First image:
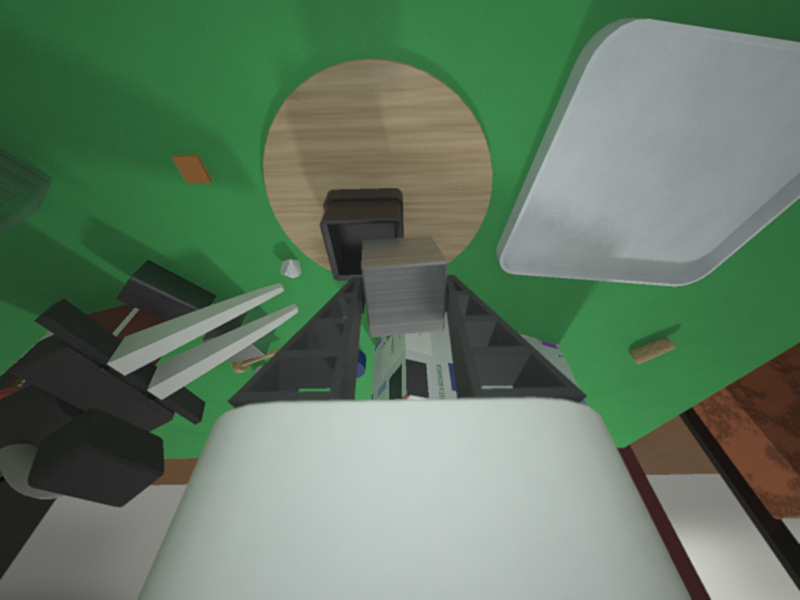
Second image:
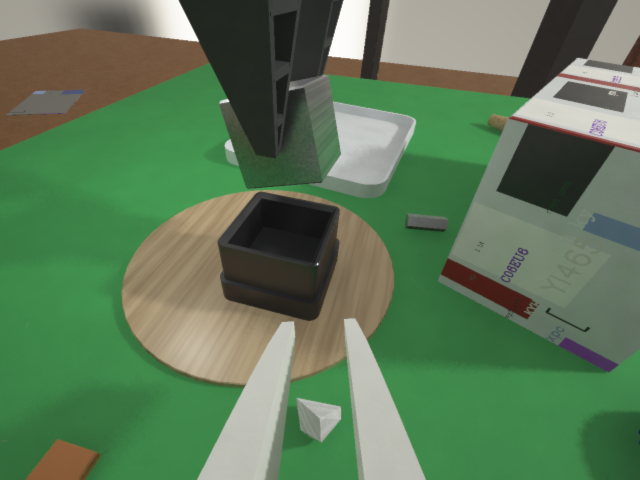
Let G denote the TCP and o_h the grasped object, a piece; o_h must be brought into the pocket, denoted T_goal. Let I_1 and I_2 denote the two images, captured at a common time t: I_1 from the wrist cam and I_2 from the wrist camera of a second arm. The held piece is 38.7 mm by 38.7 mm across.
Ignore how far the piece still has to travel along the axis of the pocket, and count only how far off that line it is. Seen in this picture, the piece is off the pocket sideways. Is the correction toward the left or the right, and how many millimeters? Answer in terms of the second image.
Toward the left, 6.7 mm

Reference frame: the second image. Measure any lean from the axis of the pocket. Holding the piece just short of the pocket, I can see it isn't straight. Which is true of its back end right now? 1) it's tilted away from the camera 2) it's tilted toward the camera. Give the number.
1

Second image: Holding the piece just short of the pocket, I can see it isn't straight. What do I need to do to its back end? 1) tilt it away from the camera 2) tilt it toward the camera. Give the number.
2

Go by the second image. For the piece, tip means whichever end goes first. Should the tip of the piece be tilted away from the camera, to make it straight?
Yes

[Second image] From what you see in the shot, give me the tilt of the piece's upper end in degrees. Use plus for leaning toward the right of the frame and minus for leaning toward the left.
-13°

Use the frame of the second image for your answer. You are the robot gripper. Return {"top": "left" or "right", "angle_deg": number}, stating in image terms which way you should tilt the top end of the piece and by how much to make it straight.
{"top": "right", "angle_deg": 13}

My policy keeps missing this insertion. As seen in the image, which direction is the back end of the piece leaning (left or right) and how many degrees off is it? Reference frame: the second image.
Left, 13 degrees

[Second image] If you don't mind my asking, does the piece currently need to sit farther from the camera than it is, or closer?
closer

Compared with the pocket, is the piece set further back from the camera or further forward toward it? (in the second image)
Further back

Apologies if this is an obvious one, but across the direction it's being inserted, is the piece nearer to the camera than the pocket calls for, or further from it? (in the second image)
further
